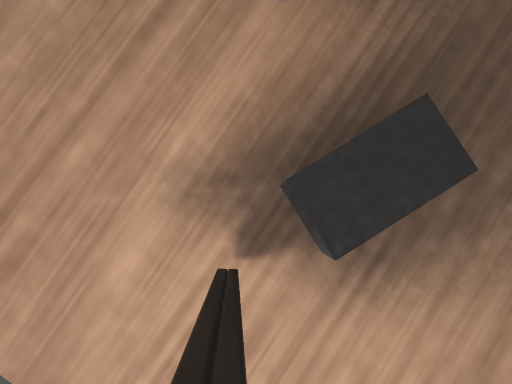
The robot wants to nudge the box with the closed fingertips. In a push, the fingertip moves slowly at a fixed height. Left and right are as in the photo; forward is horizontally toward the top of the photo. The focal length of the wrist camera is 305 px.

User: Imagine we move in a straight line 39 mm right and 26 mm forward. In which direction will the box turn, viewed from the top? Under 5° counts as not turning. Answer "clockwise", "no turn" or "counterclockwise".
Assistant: no turn

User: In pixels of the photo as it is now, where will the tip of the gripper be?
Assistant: (323, 212)

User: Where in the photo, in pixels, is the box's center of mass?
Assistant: (370, 178)
